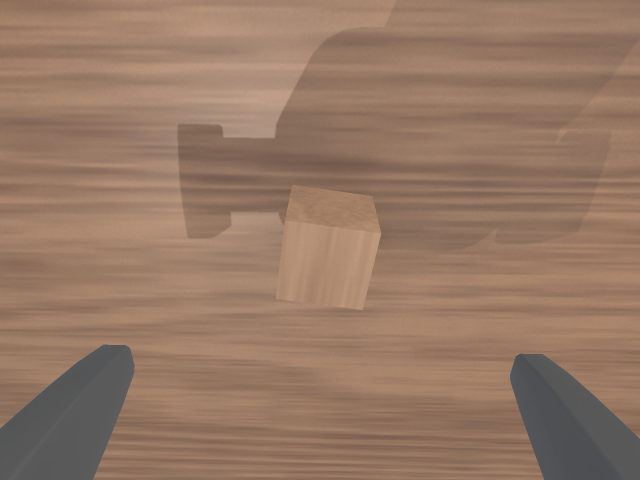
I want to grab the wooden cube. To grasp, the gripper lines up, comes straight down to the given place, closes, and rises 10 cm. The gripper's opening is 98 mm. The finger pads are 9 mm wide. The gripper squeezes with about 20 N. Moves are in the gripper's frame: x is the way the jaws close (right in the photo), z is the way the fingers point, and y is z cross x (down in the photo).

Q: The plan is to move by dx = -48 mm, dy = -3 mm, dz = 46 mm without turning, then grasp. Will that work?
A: No.
